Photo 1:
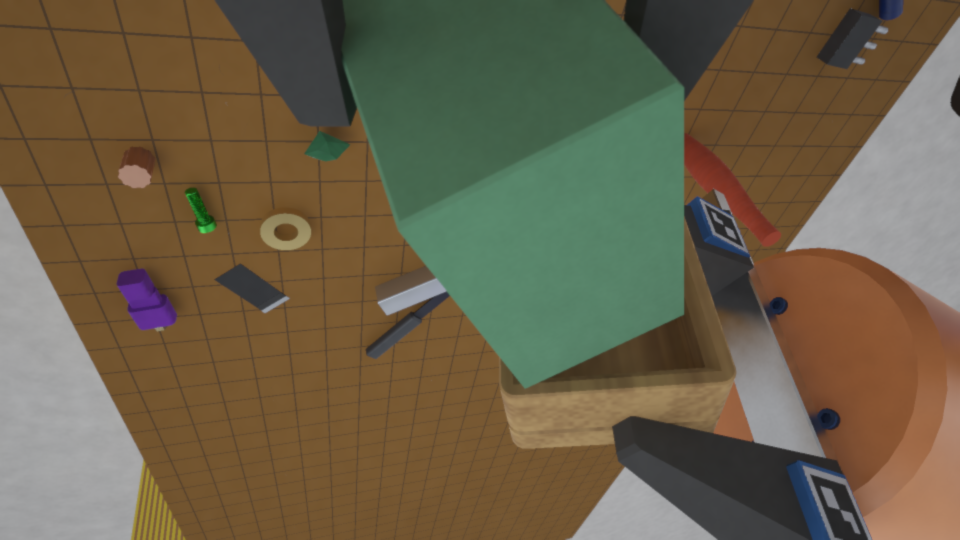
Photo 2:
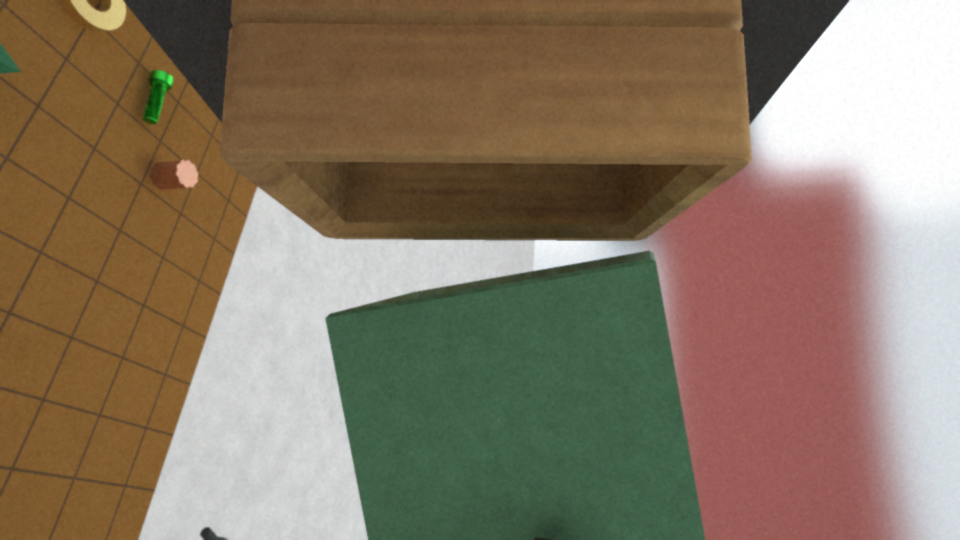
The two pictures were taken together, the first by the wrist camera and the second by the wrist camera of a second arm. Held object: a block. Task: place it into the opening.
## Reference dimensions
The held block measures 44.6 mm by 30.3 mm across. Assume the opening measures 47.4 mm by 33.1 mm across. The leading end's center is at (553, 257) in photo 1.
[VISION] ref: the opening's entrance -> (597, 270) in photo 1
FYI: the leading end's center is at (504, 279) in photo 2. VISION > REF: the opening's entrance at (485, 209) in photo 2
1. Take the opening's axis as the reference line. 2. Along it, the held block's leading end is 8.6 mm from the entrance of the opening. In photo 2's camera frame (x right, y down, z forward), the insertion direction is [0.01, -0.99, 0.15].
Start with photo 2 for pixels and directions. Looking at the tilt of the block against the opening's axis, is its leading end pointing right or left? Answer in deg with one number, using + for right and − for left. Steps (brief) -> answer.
Leading end at (504, 279)
30 mm back along its center line: (539, 469)
If it were straight, that would be at (504, 482)
The difference has a component of 37.0 px right
At about 6.65 px/mm, that's 37.0 / 6.65 = 5.6 mm
Its tail end leans asin(5.6 / 30) = 11° that way, so its leading end points left
Answer: -11
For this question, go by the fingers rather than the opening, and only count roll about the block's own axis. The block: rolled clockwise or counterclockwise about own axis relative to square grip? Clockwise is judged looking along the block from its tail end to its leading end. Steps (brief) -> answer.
Across its leading end, its midline runs from (378, 301) to (649, 253)
Square in the fingers, that would run from (363, 305) to (641, 253)
So it's rolled about 20° counterclockwise
Answer: counterclockwise
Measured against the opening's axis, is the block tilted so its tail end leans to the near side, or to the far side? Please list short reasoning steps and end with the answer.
If it were straight, the block would be seen about 82° from end-on
It's seen about 92° from end-on
Its tail end leans 92 - 82 = 10° to the far side, so its leading end points to the near side
Answer: far side
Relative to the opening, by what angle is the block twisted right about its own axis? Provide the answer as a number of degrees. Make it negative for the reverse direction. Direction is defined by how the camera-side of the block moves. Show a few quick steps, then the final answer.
Across its leading end, its midline runs from (378, 301) to (649, 253)
Matched to the opening, that would run from (364, 305) to (642, 253)
So it's rolled about 18° left
Answer: -18
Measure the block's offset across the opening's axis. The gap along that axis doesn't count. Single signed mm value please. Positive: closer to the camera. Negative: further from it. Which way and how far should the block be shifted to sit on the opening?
9.1
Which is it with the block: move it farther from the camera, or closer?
Move it closer to the camera, 9.1 mm.
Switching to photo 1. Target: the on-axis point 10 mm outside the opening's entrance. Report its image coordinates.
(597, 237)
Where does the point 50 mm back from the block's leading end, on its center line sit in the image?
(472, 53)
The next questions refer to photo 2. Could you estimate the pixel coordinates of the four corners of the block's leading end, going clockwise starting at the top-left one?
(329, 313), (414, 291), (649, 250), (650, 258)
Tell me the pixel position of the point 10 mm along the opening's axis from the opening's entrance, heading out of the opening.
(485, 280)
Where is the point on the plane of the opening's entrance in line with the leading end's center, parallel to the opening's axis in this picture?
(504, 224)
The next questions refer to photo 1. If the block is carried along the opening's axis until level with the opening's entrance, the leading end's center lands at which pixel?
(555, 285)
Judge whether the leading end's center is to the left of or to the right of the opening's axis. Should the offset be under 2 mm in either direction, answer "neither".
left
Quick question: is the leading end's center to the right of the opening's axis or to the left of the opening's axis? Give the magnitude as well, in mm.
left, 8.7 mm
